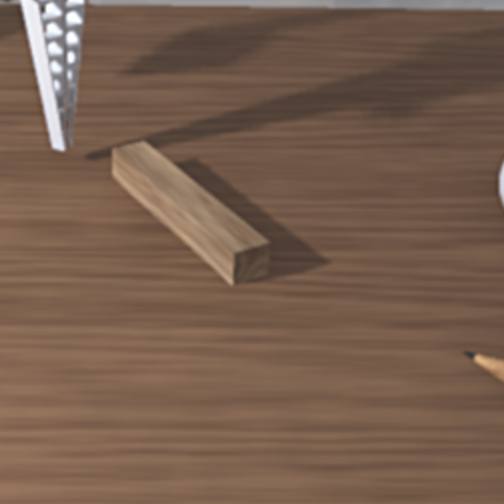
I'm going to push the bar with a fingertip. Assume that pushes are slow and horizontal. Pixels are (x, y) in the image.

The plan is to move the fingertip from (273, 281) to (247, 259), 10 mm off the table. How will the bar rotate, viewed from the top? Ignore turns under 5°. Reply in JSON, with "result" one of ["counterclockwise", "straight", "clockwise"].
{"result": "straight"}
